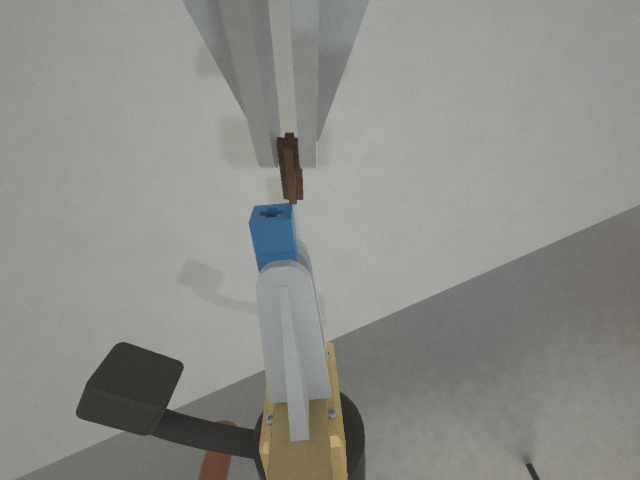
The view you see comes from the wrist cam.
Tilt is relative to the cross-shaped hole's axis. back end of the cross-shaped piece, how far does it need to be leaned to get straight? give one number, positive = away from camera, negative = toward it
+30°
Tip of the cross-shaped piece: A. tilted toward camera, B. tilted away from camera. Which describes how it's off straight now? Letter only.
B
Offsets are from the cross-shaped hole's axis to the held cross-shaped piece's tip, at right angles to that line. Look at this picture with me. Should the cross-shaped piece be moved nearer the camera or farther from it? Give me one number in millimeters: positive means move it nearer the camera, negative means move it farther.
+6.2 mm
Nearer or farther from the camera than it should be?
farther
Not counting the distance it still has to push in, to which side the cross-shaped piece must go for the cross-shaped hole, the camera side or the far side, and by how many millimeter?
To the camera side, 6.2 mm.
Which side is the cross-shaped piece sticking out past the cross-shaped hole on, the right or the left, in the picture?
right
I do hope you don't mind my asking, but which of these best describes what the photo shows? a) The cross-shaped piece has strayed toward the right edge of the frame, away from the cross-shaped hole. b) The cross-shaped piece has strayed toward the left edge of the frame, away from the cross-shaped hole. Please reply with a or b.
a
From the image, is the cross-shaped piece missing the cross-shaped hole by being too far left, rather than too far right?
No
